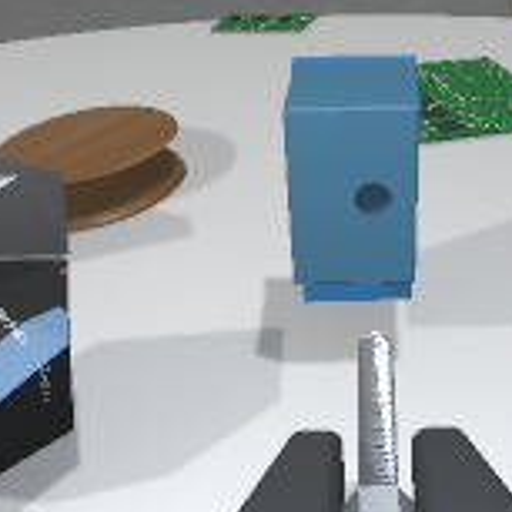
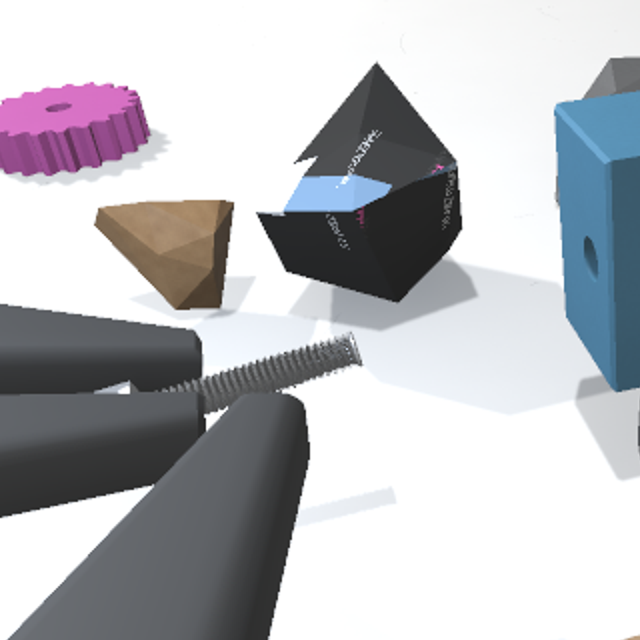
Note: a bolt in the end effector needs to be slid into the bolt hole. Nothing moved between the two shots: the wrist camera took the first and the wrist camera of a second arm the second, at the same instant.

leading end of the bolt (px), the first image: (375, 344)
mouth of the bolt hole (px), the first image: (373, 199)
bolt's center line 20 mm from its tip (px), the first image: (377, 437)
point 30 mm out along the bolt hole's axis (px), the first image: (374, 279)
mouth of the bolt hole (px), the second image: (590, 259)
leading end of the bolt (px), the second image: (357, 348)
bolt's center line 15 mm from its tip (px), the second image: (260, 378)
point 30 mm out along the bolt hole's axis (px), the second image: (403, 294)
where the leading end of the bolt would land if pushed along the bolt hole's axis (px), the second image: (592, 301)
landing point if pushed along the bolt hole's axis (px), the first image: (372, 233)

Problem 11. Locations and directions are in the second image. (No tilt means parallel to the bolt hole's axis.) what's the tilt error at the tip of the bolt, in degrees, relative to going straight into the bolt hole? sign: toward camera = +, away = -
+4°

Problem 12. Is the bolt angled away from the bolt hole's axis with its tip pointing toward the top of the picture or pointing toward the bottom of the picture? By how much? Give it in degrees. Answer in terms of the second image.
up, 6°

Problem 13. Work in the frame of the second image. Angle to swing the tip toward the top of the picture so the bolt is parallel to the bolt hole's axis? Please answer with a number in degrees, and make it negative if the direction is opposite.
-6

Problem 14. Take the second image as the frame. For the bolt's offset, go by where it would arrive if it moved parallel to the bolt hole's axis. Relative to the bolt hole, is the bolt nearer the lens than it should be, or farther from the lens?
Farther

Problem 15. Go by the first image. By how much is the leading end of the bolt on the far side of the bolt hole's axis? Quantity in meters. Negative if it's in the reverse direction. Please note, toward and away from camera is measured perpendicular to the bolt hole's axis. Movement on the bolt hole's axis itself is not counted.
0.0077

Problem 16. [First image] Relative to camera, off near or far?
Far
